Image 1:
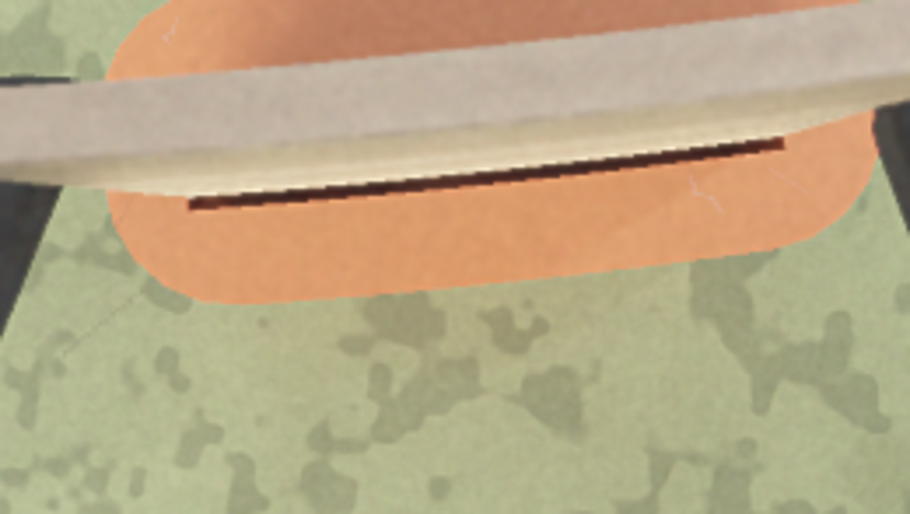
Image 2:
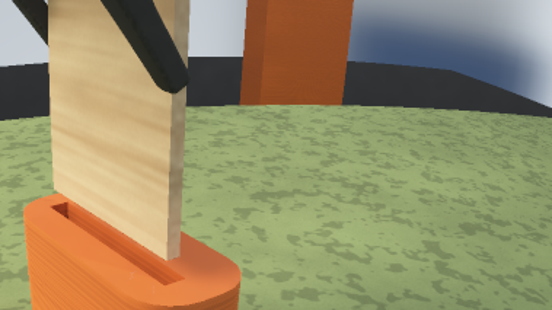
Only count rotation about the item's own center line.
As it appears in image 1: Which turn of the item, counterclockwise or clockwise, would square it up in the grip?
clockwise

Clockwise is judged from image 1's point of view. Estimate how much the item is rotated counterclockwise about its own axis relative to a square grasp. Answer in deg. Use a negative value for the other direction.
7

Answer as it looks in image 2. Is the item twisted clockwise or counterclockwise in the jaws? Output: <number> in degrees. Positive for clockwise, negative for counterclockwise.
-7

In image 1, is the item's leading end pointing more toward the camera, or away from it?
away
